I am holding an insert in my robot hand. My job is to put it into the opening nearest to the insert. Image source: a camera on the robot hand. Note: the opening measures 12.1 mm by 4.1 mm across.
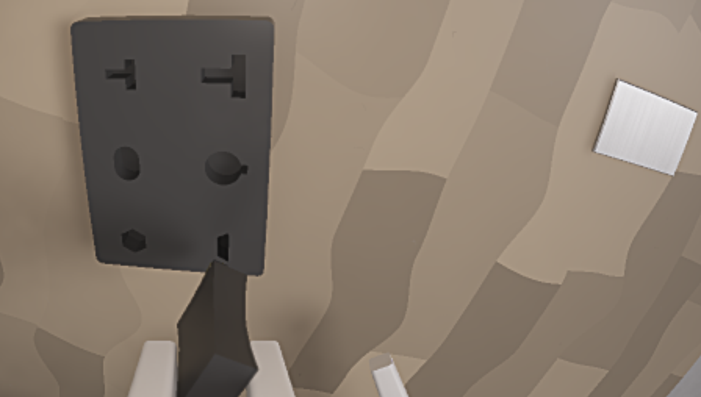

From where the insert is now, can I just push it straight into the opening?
Not yet. Tilt the insert's rear end 7° to the left and 7° away from the viewer, pivoting on its tip. Twist it 27° anticlockwise, as seen from its rear end. Move the insert 3 mm to the right and 2 mm toward the viewer. Then slide it straight in.
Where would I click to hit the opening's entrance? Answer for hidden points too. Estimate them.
[222, 247]
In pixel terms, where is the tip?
[211, 266]
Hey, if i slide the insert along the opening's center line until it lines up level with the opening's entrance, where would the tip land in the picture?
[214, 251]
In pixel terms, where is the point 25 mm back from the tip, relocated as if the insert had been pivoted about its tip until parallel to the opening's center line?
[200, 312]
